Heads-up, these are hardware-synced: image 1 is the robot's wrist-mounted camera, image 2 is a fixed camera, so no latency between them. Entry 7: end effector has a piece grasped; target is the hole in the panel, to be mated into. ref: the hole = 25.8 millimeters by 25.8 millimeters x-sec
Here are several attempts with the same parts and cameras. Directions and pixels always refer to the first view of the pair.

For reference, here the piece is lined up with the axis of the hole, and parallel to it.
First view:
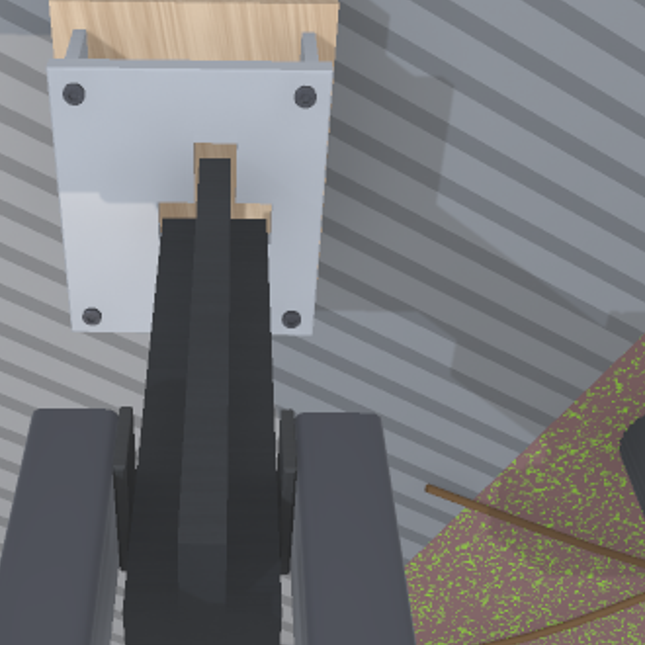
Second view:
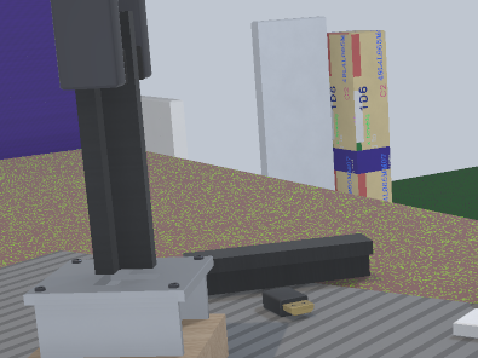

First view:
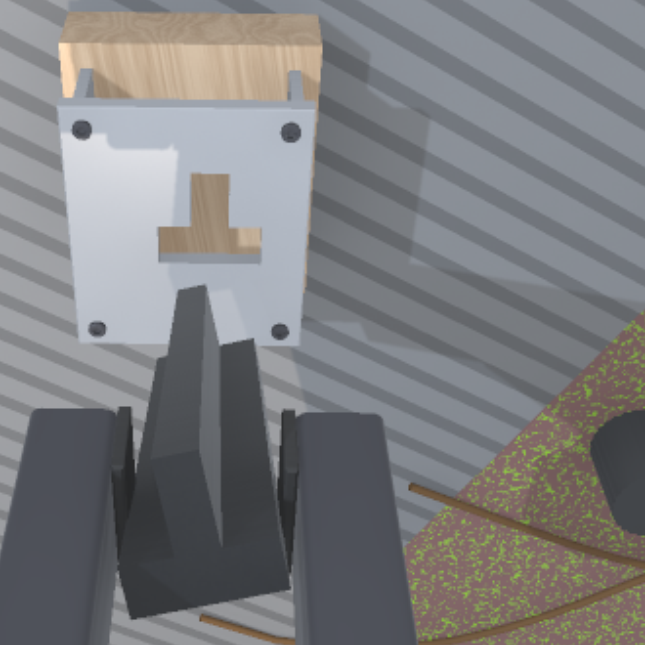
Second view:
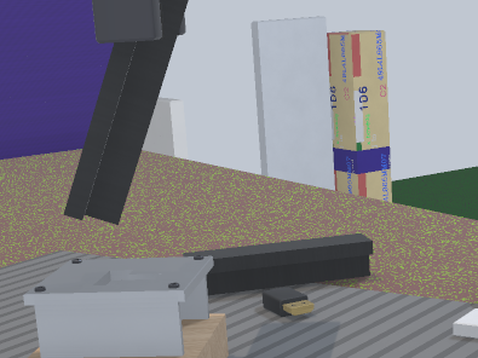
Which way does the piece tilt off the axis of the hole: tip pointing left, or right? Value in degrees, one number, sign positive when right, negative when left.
0
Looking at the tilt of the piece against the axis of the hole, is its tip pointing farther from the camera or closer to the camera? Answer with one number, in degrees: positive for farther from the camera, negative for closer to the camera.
23
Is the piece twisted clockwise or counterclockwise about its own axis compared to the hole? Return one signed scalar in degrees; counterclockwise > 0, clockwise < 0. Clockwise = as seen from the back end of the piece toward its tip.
13
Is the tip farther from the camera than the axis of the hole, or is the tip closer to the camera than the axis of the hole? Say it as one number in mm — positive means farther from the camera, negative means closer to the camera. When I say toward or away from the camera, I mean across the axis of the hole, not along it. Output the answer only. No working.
14.1
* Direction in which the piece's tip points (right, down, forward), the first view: [0.00, -0.27, 0.96]
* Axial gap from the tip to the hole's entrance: 27.8 mm
